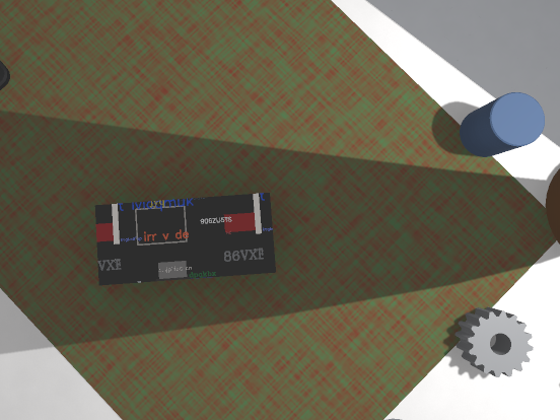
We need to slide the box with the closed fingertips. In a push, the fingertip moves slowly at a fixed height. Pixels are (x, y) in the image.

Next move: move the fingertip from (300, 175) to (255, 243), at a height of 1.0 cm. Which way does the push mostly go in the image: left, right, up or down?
down

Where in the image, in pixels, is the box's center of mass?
(187, 238)

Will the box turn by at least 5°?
Yes
